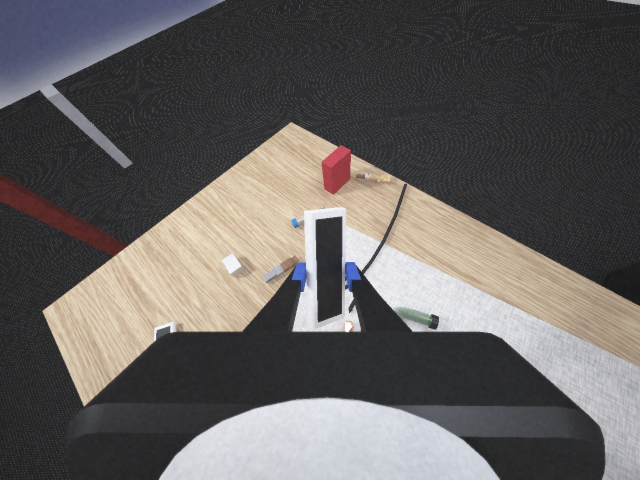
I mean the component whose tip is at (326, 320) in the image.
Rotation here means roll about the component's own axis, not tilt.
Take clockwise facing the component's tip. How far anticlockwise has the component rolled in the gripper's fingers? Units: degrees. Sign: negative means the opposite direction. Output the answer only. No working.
-31.4
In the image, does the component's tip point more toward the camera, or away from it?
away
